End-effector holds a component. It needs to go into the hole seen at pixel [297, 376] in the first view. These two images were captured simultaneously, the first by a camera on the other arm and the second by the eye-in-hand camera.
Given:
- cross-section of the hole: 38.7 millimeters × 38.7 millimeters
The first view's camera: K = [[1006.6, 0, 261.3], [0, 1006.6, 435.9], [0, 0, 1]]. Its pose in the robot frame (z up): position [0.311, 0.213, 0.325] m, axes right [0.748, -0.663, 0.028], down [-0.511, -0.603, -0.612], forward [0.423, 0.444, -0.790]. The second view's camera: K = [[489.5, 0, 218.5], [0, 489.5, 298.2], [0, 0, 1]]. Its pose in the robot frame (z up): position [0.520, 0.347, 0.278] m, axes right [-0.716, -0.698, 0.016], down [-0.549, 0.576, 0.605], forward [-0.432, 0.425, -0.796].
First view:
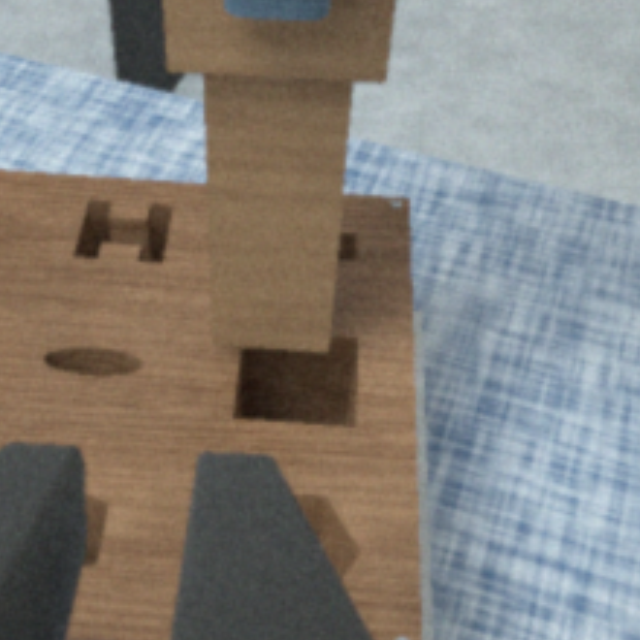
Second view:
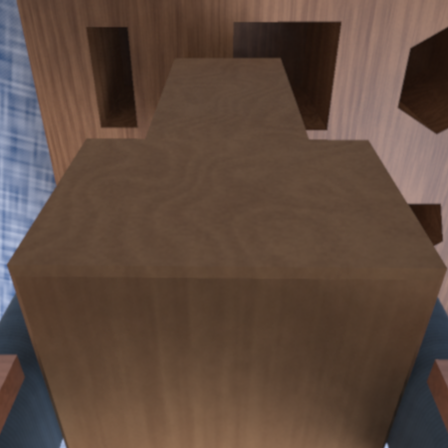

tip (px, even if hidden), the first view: [273, 311]
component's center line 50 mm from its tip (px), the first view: [277, 185]
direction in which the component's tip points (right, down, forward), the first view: [-0.01, 0.64, 0.77]
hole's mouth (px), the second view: [283, 79]
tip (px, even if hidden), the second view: [227, 111]
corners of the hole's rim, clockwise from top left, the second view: [233, 21], [341, 21], [327, 130], [231, 130]
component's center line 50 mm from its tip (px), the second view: [226, 164]
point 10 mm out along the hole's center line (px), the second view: [286, 86]
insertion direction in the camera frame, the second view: [-0.02, -0.61, 0.80]
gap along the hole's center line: 7.4 mm
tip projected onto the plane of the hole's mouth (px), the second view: [226, 105]
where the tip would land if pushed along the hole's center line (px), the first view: [273, 326]
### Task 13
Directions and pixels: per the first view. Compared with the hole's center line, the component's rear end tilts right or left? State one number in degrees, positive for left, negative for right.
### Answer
1
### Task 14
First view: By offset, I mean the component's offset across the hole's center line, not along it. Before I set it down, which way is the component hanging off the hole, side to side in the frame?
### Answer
Left
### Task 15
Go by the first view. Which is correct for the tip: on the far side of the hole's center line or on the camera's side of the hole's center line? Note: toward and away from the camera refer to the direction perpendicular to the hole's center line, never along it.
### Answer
far side
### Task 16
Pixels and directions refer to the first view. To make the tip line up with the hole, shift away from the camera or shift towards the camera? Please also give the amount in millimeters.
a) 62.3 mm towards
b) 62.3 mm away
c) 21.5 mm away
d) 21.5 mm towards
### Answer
d
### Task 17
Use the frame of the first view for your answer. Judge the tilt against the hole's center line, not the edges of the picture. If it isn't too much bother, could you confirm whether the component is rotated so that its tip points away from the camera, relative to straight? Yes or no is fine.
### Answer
No
